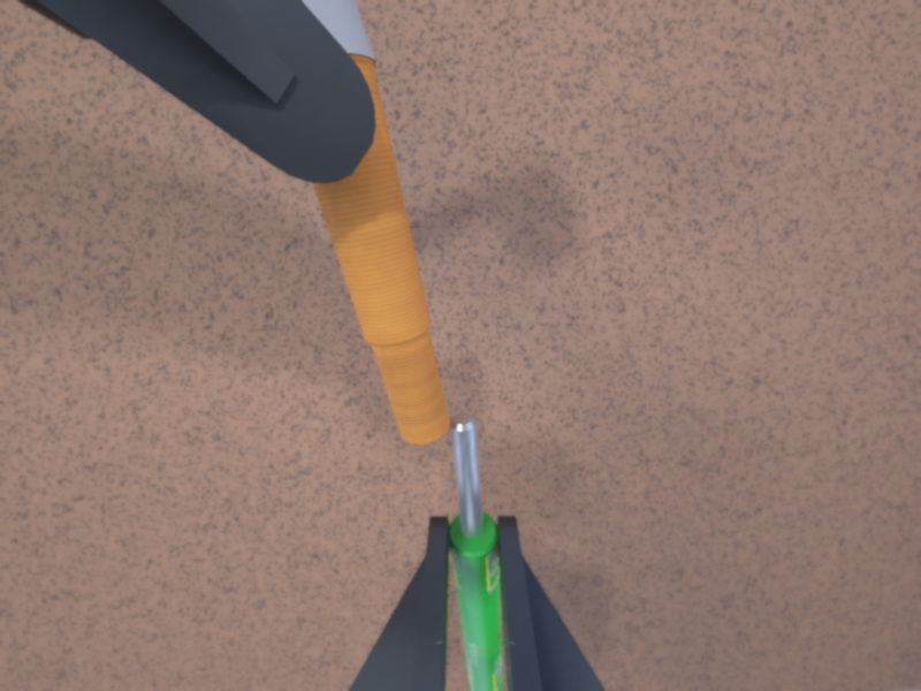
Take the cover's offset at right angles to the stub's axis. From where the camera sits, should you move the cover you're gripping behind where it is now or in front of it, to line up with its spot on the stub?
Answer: Behind
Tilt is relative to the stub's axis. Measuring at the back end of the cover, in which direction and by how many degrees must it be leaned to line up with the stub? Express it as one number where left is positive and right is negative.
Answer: -5°
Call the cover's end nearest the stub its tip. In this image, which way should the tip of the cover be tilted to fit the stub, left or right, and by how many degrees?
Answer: Left, 5 degrees
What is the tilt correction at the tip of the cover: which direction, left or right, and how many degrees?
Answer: Left, 5°
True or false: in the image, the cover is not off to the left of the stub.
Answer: False
